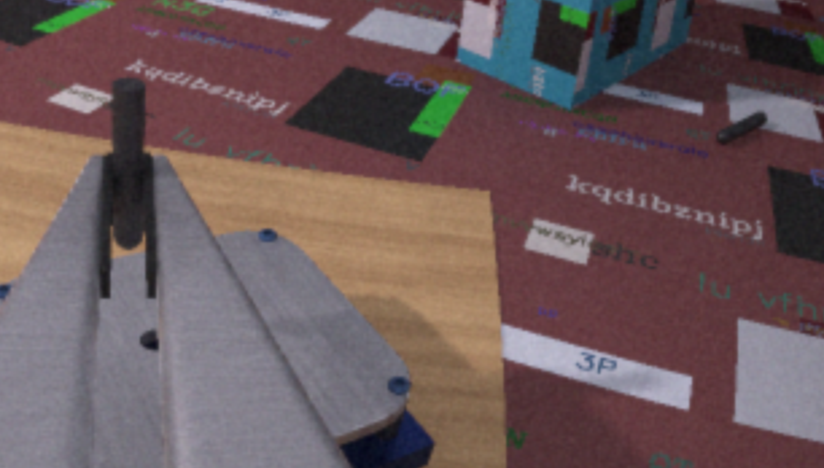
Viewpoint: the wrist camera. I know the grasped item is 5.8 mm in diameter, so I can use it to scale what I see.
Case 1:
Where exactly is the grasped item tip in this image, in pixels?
(128, 246)

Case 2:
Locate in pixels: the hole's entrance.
(155, 340)

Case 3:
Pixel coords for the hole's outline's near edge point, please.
(155, 350)

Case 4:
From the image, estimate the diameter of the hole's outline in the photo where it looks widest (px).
32 px

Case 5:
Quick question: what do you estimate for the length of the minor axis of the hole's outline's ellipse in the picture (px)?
21 px

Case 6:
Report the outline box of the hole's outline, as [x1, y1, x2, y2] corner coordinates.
[139, 329, 171, 350]

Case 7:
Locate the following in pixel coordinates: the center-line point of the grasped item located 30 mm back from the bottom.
(128, 108)

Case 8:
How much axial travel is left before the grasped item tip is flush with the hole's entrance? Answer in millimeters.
18.7 mm

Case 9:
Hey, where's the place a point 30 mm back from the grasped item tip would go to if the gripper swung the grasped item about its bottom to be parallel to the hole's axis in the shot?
(128, 108)

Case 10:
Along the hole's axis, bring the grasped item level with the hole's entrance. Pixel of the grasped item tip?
(128, 319)

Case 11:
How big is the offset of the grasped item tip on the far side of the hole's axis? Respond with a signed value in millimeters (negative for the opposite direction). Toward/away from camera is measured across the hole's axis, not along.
6.3

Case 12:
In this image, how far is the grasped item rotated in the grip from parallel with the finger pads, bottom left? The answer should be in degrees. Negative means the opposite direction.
0

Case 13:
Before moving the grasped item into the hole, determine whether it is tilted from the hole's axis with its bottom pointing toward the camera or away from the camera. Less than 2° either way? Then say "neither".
neither

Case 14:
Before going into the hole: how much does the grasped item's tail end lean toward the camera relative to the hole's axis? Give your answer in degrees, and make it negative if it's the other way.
0
